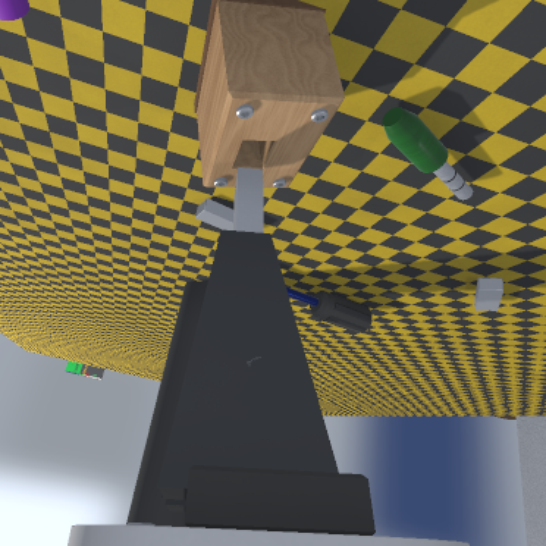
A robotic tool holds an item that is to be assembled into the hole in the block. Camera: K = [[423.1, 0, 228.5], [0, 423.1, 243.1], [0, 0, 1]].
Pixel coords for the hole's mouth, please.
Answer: (253, 155)

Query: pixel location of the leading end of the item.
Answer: (248, 181)

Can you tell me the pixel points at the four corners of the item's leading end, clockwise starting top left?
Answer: (239, 167), (261, 169), (256, 194), (235, 193)

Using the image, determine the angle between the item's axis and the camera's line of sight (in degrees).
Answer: 45.6

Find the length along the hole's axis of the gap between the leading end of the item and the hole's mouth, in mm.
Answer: 4

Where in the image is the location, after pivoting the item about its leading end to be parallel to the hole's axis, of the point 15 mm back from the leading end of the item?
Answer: (253, 222)

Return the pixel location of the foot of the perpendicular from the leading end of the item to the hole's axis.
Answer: (255, 166)

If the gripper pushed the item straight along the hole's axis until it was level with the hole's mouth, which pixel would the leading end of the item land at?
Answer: (246, 171)

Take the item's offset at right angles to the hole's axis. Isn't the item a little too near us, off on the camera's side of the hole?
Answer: No

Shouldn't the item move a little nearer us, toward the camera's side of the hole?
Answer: Yes

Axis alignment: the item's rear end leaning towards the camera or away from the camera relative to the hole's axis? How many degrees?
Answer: 15.2° towards

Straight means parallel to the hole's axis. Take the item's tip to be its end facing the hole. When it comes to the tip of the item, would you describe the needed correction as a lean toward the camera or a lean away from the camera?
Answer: Toward

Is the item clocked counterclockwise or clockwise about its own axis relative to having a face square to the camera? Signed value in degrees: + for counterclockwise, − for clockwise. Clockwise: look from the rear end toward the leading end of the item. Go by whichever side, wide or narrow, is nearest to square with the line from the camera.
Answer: -6.3

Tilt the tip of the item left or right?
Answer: Left
